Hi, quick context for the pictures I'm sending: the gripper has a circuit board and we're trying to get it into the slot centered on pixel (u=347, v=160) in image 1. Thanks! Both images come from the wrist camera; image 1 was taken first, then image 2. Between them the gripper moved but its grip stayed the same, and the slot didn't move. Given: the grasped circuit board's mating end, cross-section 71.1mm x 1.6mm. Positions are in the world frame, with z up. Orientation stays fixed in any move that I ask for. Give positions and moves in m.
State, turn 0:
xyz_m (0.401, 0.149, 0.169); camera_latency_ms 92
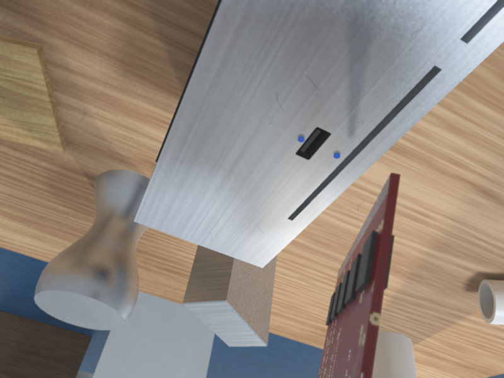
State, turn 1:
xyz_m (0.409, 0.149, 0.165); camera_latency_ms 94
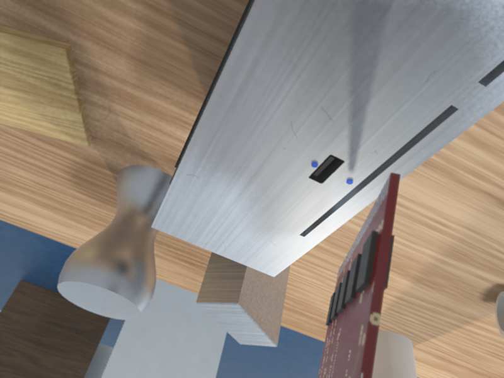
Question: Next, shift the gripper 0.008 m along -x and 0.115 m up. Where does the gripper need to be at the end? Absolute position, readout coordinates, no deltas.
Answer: (0.401, 0.149, 0.280)
